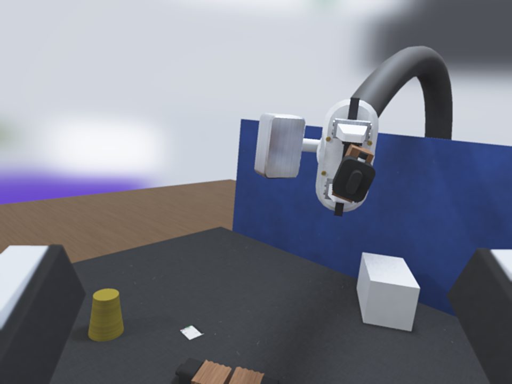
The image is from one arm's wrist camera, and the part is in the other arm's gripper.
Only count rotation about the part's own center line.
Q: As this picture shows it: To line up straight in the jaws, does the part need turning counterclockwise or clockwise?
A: Counterclockwise
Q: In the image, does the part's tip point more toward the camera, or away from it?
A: Toward
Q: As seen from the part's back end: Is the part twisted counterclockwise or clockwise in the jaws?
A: Counterclockwise
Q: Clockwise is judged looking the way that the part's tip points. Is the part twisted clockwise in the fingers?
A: No
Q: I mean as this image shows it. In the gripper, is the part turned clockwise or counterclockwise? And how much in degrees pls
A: Clockwise, 15 deg
